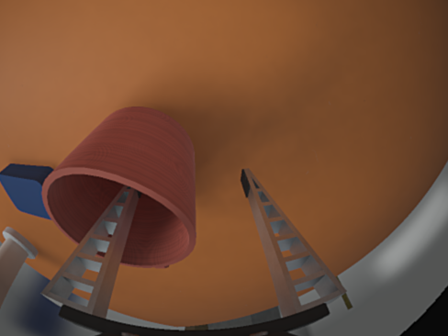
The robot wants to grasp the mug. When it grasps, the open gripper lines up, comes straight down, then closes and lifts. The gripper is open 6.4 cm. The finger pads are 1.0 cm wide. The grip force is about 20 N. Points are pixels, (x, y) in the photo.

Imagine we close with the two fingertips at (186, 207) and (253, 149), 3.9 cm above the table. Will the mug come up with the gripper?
No
